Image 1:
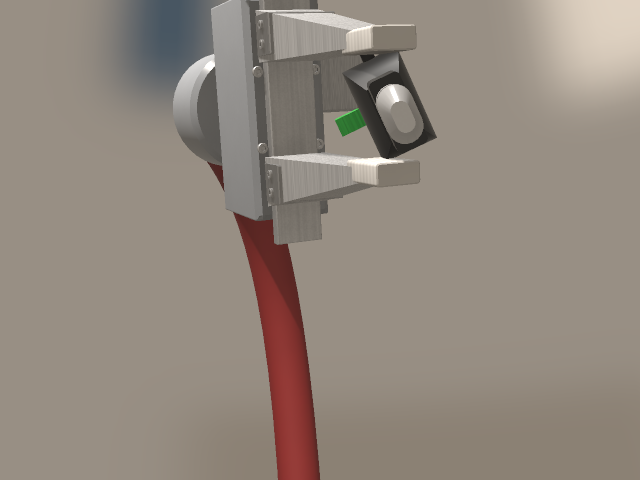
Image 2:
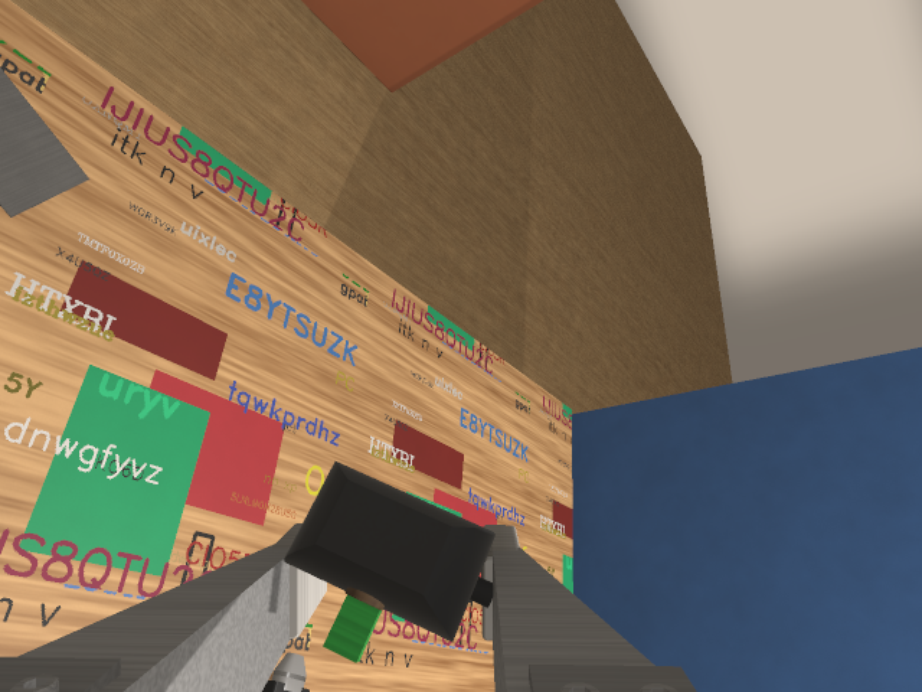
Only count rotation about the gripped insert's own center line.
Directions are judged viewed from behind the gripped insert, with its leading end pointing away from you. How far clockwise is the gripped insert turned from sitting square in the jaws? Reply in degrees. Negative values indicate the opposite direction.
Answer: 23
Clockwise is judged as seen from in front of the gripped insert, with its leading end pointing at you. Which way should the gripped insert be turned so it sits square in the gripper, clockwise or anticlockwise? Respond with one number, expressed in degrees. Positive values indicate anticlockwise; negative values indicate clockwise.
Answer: -23
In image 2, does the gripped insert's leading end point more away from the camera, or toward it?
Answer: Away
